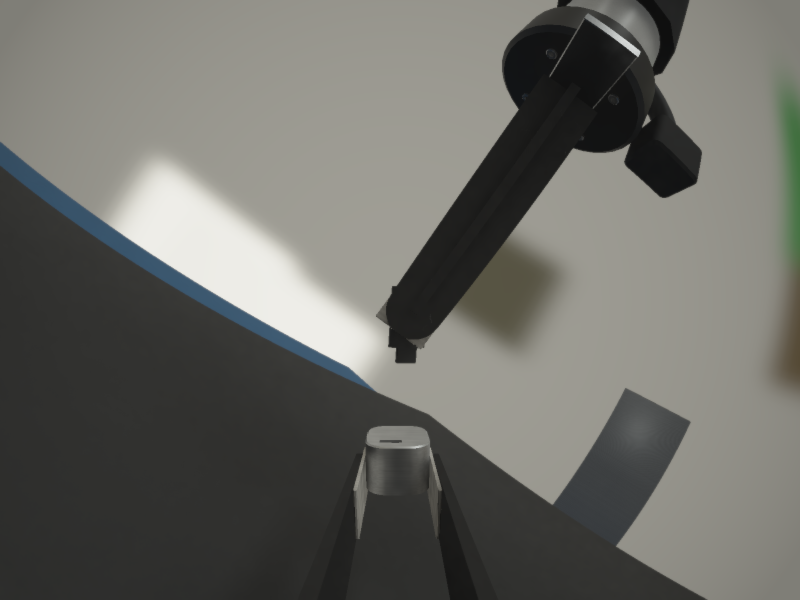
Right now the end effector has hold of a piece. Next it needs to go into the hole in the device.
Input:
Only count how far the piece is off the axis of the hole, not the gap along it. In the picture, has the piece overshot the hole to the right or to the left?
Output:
It has overshot to the right.

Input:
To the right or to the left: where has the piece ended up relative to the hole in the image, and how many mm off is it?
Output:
To the right, 5 mm

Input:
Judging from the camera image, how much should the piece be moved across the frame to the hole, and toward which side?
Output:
5 mm toward the left
